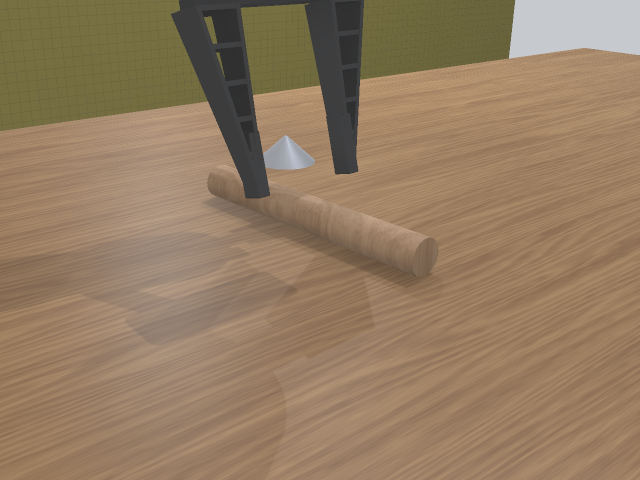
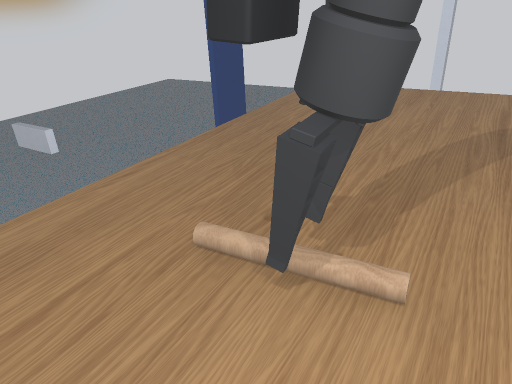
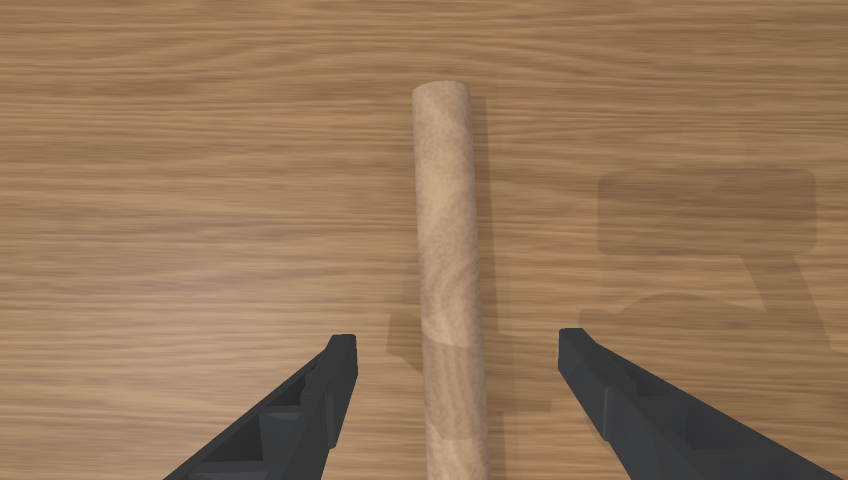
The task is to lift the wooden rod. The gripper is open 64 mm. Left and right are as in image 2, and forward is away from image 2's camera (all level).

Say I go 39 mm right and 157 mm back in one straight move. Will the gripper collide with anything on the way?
No.
